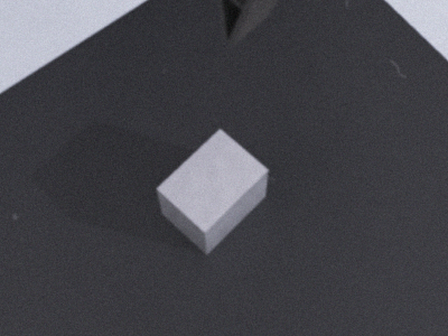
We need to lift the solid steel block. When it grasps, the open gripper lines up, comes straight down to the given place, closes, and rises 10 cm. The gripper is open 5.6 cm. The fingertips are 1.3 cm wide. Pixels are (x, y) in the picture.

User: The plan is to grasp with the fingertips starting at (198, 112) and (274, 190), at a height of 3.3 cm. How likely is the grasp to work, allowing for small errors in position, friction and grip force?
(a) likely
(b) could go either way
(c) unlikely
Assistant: b
